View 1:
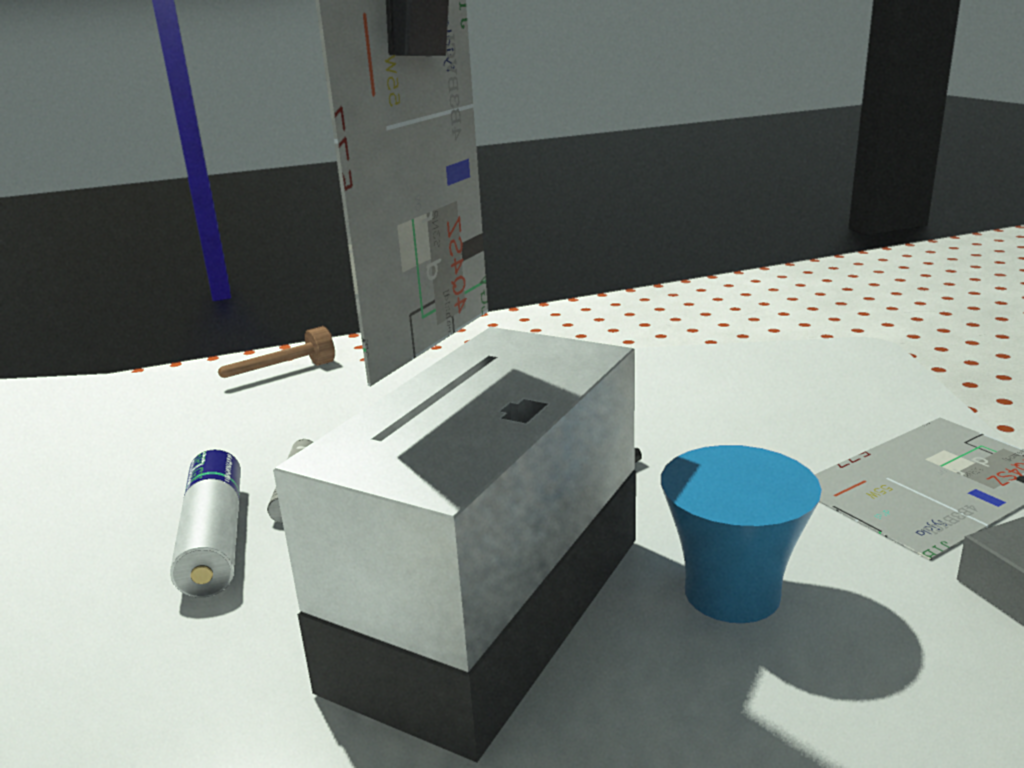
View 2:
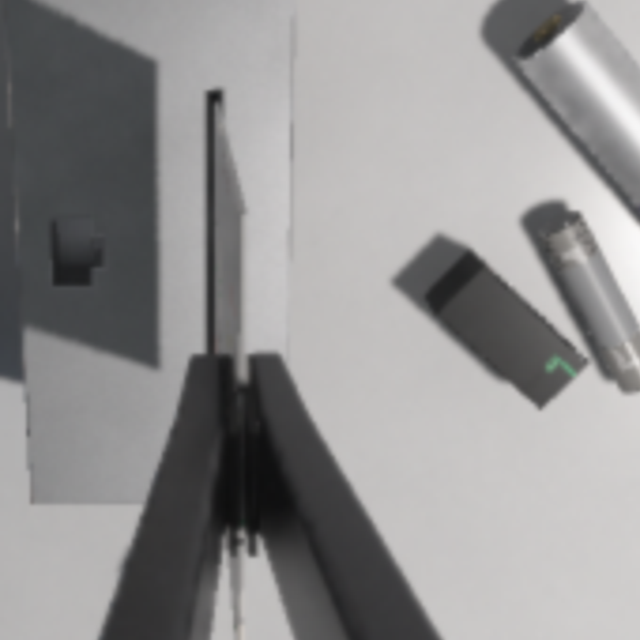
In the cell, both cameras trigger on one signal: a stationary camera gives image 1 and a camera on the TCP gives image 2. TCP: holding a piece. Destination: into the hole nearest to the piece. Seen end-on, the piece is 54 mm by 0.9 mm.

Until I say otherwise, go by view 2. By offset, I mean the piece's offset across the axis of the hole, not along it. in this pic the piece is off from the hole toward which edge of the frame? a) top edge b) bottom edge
a
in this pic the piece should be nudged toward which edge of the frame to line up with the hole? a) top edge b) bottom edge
b
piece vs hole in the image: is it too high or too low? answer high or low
high
